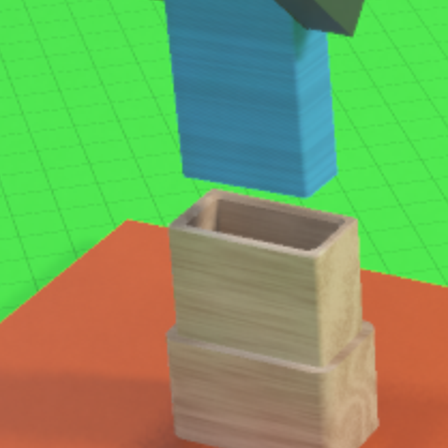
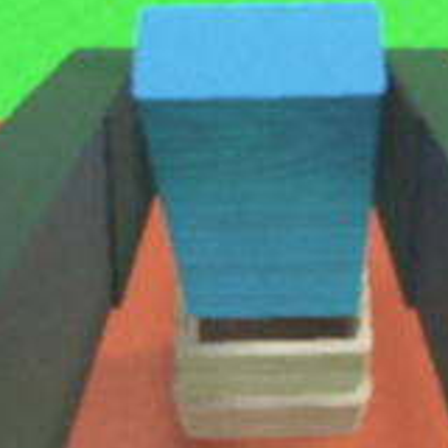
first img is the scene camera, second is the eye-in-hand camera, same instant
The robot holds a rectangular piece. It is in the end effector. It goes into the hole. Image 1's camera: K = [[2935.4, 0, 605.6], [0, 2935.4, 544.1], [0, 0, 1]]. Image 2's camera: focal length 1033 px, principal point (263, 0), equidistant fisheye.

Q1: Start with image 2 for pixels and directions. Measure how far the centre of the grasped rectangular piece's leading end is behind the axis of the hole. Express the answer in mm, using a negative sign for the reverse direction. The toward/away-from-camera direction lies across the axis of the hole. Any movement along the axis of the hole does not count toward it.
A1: 0.0

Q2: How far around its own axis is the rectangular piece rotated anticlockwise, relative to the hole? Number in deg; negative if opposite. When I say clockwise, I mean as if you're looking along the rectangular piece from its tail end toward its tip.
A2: -0.9

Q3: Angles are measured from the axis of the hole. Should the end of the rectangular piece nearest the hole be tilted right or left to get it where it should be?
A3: left

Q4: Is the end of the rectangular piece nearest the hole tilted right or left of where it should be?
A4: right

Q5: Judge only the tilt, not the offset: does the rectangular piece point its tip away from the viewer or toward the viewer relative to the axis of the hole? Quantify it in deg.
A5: Toward, 0.7 degrees
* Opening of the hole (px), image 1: (262, 221)
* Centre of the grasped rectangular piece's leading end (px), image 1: (260, 174)
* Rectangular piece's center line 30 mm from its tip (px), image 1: (245, 13)
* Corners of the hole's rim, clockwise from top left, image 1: (182, 222), (216, 194), (342, 220), (311, 249)
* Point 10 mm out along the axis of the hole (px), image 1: (259, 170)
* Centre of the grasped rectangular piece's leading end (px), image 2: (273, 280)
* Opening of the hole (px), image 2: (272, 304)
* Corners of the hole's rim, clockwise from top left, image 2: (191, 270), (352, 267), (356, 337), (189, 340)
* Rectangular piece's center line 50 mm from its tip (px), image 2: (260, 88)
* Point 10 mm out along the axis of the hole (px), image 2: (272, 278)
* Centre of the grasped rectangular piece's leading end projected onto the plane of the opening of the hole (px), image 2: (272, 304)
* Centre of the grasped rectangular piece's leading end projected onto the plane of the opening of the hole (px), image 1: (263, 221)

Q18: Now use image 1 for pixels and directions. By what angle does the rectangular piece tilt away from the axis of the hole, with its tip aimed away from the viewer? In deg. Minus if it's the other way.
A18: -1.7
